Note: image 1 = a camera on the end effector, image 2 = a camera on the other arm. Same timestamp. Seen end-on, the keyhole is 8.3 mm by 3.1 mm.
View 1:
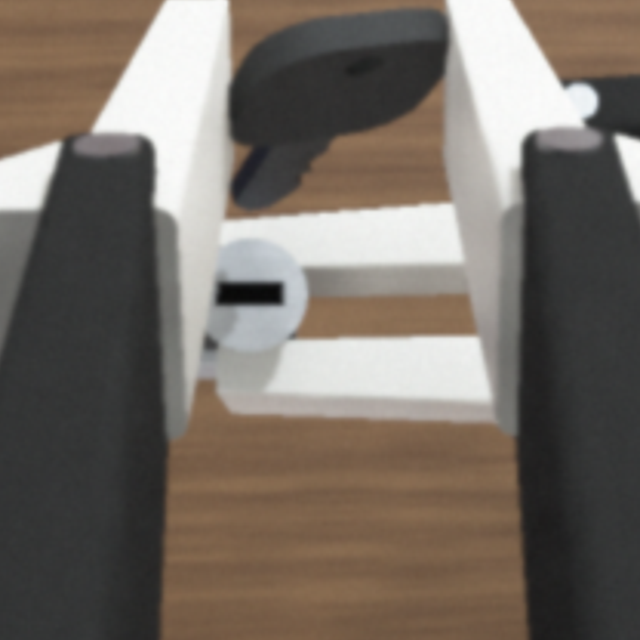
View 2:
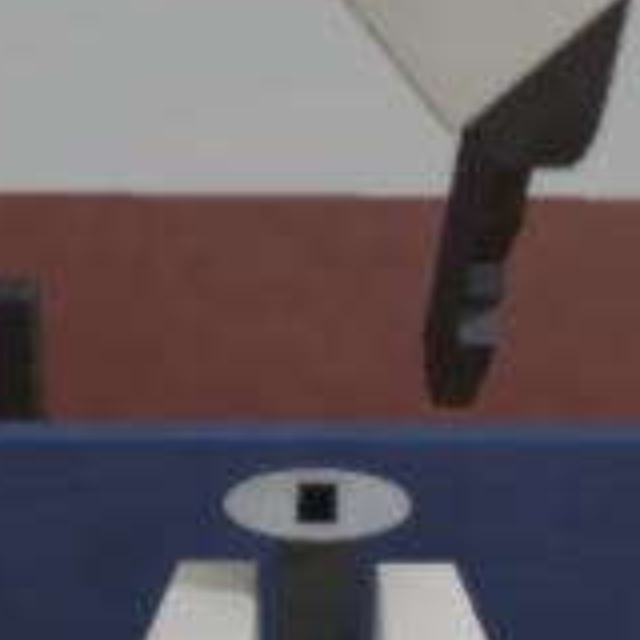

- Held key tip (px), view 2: (447, 399)
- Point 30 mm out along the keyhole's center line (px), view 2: (321, 90)
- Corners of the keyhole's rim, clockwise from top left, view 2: (297, 482), (338, 483), (338, 525), (296, 524)
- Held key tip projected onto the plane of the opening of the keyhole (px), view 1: (253, 218)
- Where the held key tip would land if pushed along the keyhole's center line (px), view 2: (443, 505)
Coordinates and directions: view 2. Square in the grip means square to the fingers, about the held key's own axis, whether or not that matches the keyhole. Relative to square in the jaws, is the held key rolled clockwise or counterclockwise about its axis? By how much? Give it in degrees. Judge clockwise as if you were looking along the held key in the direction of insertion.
Counterclockwise, 16.3°
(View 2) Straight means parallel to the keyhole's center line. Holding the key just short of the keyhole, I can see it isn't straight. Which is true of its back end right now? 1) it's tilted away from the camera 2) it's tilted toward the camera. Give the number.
2
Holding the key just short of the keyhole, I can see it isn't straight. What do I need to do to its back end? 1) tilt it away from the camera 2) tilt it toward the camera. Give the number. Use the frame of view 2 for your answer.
1
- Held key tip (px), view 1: (255, 199)
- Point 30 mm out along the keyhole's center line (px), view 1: (260, 230)
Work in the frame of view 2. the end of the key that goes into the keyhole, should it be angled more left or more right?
right
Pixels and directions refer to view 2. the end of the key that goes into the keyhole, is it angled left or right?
left
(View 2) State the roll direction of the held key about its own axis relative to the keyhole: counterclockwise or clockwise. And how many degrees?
Counterclockwise, 14.6°
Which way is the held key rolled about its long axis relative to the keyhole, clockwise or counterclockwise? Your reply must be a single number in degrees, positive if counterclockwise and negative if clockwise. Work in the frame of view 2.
14.6
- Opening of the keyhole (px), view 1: (250, 293)
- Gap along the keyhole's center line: 8.3 mm
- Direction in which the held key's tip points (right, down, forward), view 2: [-0.14, 0.78, 0.61]
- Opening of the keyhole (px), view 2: (317, 503)
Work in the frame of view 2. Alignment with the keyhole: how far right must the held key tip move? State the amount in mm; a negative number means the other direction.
-9.3
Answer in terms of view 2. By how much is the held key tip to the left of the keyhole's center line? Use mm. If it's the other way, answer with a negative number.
-9.3
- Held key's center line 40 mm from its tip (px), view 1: (365, 40)
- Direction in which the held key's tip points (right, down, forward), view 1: [-0.32, 0.49, 0.81]
